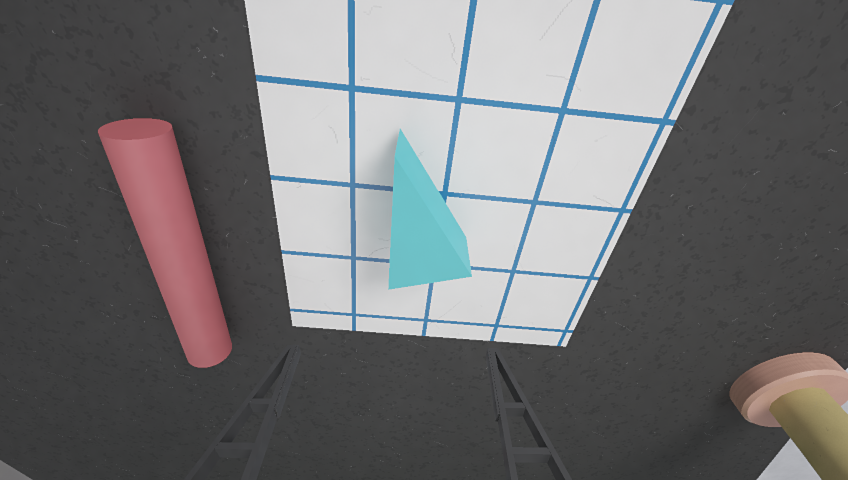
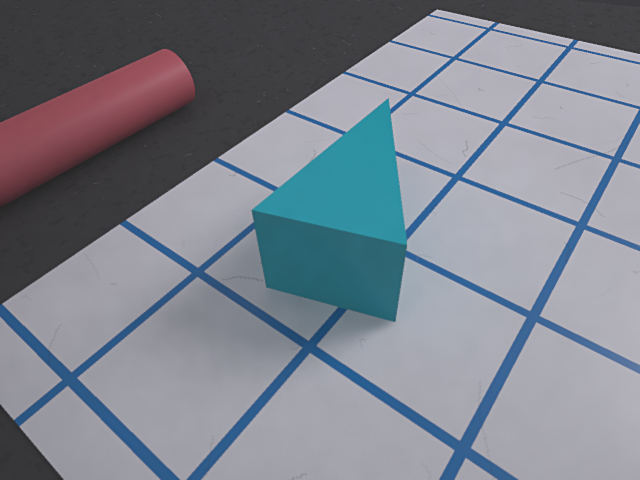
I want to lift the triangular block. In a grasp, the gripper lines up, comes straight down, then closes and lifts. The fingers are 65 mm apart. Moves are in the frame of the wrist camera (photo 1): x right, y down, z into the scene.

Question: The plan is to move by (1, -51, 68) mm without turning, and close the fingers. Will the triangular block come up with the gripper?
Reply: No

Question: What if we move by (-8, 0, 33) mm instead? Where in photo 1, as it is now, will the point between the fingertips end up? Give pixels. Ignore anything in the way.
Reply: (381, 328)

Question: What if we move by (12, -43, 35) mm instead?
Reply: (427, 230)

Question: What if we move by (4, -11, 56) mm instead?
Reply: (410, 294)

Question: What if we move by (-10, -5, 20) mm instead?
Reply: (372, 322)
